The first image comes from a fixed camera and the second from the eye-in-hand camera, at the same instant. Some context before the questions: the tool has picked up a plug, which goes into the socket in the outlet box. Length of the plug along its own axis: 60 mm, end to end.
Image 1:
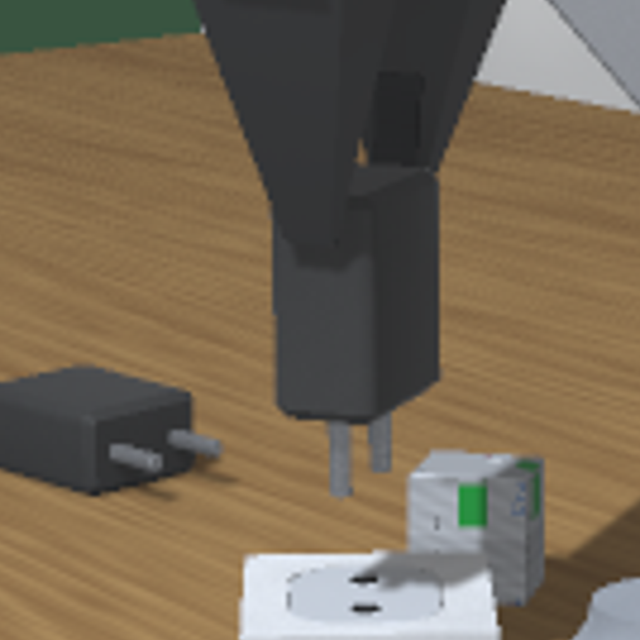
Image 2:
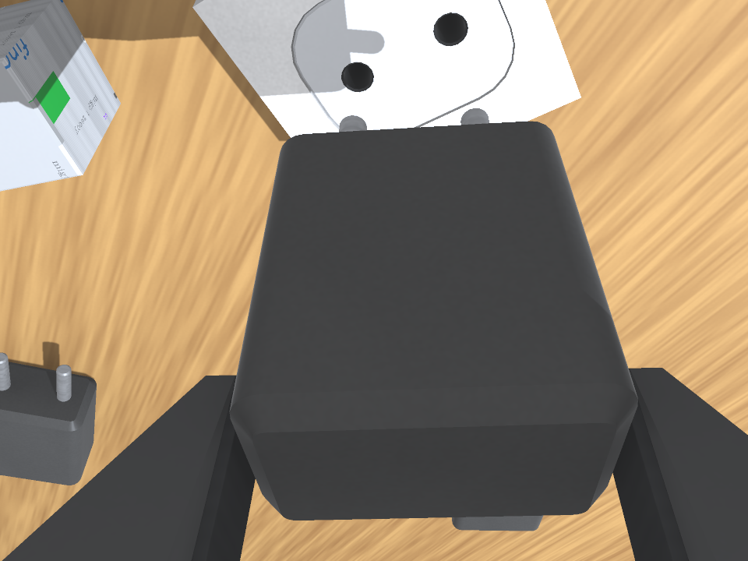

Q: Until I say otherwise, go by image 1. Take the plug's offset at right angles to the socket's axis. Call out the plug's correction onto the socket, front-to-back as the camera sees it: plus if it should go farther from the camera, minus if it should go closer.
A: +1.2 mm
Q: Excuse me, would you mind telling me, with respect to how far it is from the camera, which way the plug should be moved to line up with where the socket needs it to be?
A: Farther from the camera
